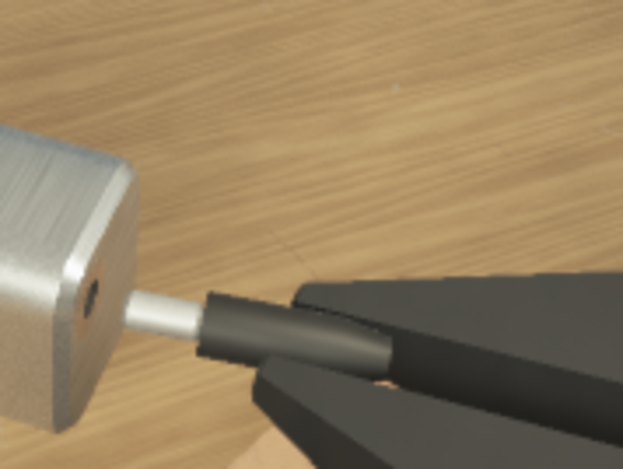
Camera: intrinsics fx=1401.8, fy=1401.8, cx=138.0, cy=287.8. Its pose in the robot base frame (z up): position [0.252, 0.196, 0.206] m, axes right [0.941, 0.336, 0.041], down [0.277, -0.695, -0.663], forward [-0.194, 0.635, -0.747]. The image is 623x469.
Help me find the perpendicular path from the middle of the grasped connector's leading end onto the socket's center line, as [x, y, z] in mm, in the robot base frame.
[0.0, 0.0, -0.1]
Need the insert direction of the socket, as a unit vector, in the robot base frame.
[-1.00, 0.00, 0.00]
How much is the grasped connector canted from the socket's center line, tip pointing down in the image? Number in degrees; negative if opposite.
5
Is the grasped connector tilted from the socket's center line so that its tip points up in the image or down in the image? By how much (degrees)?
down, 5°
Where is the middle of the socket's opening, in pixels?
(90, 298)
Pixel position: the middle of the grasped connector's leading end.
(124, 308)
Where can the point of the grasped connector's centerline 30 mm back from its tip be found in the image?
(340, 350)
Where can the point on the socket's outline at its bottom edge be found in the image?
(84, 319)
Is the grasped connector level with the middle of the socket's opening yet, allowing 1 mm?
no
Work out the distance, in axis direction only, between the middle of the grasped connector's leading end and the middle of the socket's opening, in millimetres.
4.9 mm
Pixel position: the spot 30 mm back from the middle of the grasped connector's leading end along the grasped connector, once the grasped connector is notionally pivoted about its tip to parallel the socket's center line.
(335, 371)
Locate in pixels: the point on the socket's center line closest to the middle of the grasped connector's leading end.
(124, 308)
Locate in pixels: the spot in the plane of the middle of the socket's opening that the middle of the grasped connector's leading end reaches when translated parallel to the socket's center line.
(90, 298)
